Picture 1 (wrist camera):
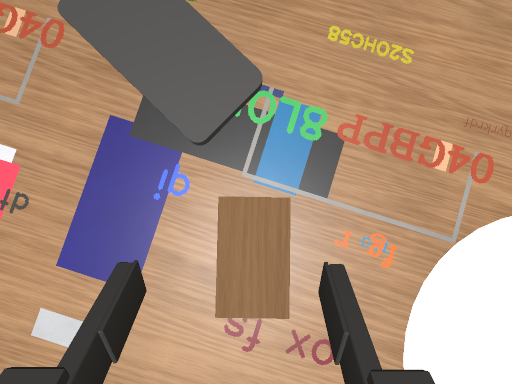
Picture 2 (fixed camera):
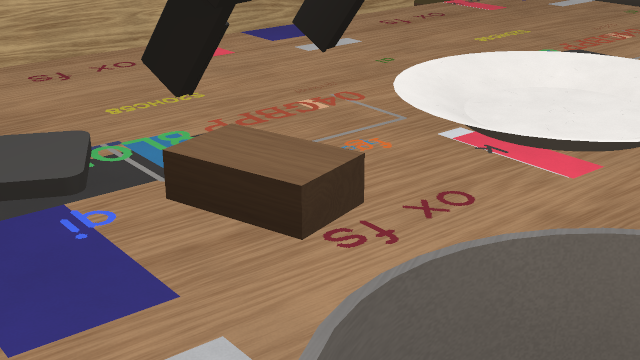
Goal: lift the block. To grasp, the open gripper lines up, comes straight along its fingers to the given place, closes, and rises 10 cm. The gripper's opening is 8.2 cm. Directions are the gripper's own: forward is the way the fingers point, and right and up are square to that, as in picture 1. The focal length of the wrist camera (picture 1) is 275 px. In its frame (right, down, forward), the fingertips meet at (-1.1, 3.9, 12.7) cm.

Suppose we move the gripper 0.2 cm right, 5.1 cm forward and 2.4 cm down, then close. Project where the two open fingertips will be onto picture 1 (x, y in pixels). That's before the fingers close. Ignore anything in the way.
(180, 240) and (304, 241)

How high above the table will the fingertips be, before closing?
1.2 cm

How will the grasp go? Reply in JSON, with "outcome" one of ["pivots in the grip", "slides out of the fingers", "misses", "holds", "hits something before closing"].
{"outcome": "holds"}

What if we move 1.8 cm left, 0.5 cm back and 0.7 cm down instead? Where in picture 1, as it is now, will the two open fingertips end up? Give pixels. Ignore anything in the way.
(102, 294) and (280, 295)

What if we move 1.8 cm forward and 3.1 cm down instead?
(164, 288) and (307, 290)
